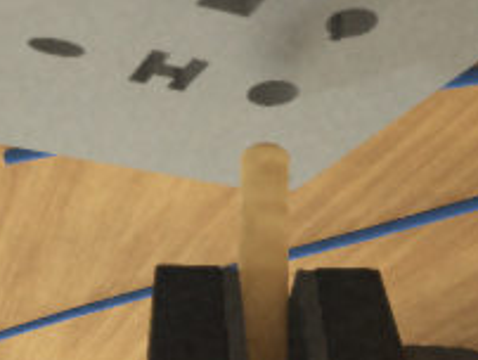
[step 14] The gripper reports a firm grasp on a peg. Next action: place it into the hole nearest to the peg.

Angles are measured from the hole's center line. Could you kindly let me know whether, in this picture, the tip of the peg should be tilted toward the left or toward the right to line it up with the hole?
The tip should be tilted toward the left.

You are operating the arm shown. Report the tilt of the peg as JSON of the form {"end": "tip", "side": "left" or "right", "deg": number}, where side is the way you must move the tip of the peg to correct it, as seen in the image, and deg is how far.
{"end": "tip", "side": "left", "deg": 3}

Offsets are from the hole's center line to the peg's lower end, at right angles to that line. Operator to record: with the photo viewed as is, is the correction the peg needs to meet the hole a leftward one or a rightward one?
Rightward
